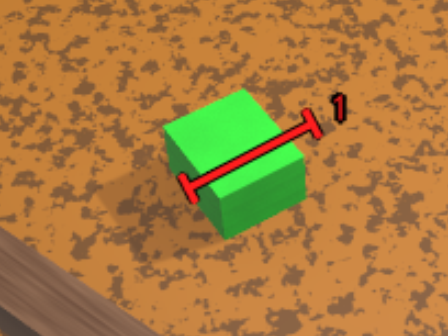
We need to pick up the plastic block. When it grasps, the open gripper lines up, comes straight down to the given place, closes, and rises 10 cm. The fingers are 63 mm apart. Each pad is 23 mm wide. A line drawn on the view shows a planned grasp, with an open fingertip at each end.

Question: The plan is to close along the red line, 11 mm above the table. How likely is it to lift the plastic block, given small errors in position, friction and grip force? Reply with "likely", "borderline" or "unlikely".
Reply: likely
